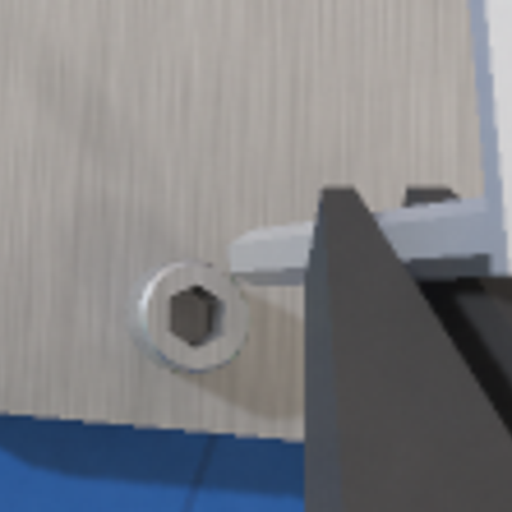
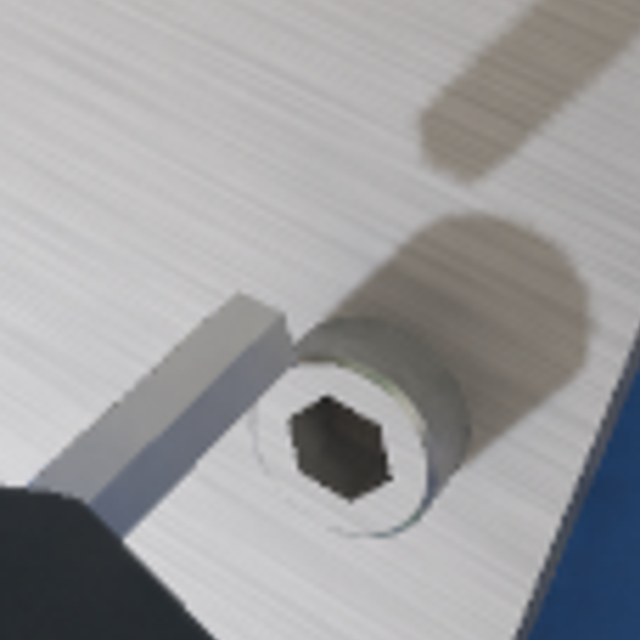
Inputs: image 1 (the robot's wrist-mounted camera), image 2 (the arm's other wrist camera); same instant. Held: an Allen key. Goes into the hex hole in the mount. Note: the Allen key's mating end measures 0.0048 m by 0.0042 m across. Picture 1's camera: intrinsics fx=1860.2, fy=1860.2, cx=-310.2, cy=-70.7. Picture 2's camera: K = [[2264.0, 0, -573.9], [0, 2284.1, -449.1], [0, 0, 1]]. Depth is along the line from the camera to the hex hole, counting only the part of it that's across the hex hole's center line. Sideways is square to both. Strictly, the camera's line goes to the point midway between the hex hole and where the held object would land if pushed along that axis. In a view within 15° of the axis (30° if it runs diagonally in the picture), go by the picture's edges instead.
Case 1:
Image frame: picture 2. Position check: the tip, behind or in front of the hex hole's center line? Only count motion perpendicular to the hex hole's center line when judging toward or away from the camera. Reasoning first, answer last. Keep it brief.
Picture 2: tip at x=254, y=335, hex hole at x=338, y=448
Picture 1: tip at x=252, y=258, hex hole at x=196, y=316
Let g be the gap along the axis, d the offset away from picture 2's camera, and s the offset to the right in picture 2
s ≈ -6.4 mm
In picture 2 it looks -1.5 mm out along the axis: 0.52 g + 0.85 d + 0.04 s = -1.5
In picture 1 it looks 4.9 mm out along the axis: 0.25 g - 0.89 d - 0.37 s = 4.9
Solving: g = 1.5 mm, d = -2.4 mm
Answer: In front
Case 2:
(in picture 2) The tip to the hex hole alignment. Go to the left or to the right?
Right
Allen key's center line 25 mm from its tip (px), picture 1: x=352, y=248
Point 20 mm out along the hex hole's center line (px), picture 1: x=265, y=317
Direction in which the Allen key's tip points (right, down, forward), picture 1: [0.00, 0.20, 0.98]
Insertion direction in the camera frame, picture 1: [0.00, 0.20, 0.98]
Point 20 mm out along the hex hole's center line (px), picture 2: x=187, y=625
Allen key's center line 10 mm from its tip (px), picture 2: x=179, y=409
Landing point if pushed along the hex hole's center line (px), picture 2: x=265, y=324
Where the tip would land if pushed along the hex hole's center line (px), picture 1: x=247, y=259
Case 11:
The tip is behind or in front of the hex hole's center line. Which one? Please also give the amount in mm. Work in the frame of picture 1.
4.9 mm behind
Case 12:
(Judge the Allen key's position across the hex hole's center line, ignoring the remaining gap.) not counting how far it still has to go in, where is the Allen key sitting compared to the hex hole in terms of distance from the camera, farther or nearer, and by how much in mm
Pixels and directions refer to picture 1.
farther, 4.9 mm
